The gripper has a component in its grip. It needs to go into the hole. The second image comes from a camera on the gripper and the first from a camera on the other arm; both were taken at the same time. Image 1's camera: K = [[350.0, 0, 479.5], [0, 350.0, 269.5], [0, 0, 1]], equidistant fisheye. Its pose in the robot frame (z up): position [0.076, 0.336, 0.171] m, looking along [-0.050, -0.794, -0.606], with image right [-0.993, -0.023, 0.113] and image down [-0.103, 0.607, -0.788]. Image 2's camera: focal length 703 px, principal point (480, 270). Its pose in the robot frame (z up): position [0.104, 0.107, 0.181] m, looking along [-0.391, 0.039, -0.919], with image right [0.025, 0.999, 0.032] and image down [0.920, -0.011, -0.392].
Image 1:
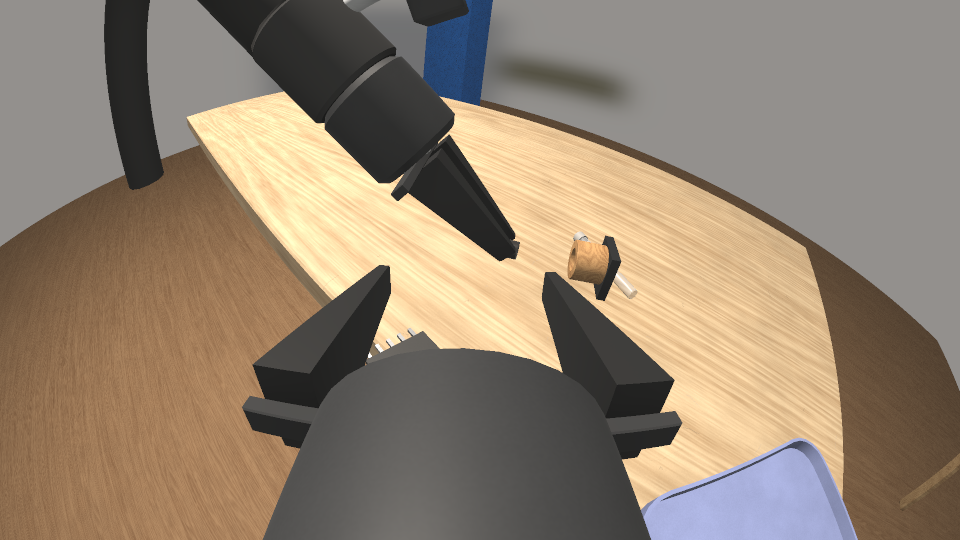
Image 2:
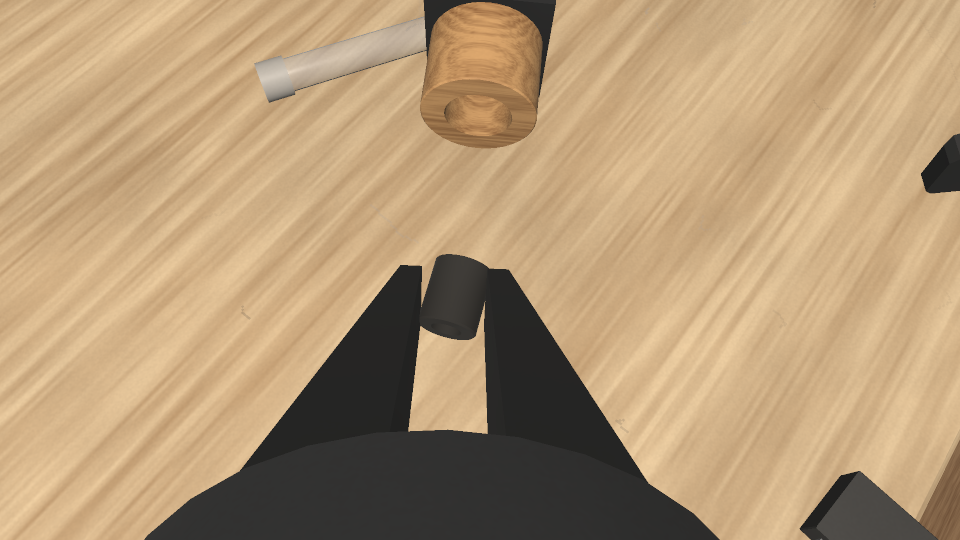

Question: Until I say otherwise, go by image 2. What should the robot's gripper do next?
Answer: Tilt the component's rear end 9° right, pivoting on its leading end. Then slide it straight in.

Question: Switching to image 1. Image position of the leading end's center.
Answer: (517, 250)

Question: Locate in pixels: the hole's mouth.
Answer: (572, 259)

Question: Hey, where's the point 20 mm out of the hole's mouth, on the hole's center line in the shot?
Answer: (548, 254)

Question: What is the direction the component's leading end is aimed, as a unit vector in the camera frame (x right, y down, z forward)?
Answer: [0.95, 0.25, -0.18]

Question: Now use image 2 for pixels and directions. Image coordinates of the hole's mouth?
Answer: (478, 116)

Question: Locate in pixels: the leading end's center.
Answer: (463, 267)

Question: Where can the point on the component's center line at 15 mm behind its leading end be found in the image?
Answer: (447, 323)

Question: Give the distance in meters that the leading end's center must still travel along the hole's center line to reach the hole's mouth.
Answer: 0.045 m

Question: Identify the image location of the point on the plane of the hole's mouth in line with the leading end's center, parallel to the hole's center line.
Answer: (481, 118)

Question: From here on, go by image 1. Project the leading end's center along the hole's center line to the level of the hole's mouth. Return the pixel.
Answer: (572, 260)
